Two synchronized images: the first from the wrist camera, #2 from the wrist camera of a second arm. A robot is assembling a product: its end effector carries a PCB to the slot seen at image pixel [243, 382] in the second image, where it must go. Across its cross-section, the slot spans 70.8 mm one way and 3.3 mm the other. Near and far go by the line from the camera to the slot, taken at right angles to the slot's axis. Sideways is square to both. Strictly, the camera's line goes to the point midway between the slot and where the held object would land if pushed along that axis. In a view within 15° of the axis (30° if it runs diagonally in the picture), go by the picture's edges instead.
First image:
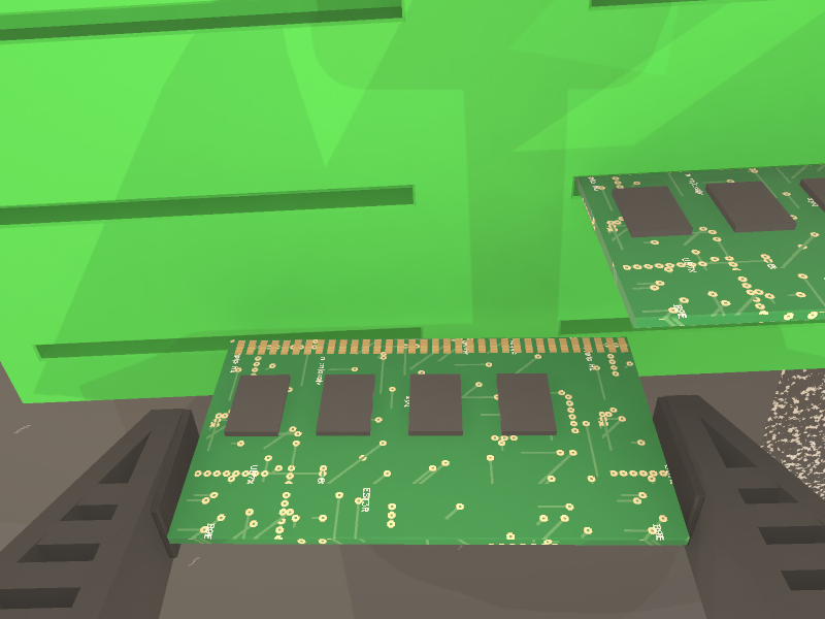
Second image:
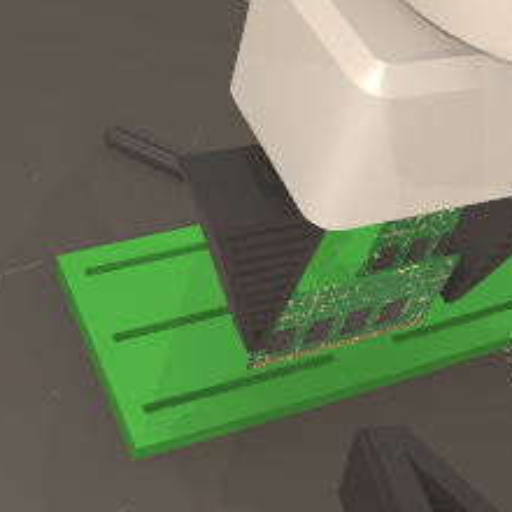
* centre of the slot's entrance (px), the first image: (228, 344)
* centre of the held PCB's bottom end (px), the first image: (427, 341)
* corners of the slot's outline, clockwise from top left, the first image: (34, 346), (420, 328), (421, 342), (40, 359)
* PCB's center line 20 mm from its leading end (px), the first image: (426, 427)
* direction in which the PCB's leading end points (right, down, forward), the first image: [0.02, -0.63, 0.77]
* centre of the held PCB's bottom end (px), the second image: (337, 344)
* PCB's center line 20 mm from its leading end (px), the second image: (353, 312)
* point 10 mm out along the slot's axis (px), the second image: (249, 365)
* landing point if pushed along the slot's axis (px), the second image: (333, 351)
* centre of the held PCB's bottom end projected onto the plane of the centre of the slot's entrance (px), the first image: (426, 326)

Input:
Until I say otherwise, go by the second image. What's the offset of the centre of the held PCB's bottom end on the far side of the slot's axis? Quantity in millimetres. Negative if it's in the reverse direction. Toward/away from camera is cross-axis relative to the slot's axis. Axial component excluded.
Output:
+28

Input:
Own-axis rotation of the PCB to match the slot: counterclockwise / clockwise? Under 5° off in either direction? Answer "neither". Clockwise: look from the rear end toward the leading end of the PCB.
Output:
neither

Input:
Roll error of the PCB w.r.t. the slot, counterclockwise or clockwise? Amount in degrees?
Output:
1° clockwise

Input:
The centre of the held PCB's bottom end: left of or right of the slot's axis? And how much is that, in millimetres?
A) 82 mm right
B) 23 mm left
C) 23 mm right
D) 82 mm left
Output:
C

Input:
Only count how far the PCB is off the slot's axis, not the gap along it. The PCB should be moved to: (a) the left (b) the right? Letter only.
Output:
a

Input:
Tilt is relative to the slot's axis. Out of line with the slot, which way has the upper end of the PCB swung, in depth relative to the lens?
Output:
Toward the lens
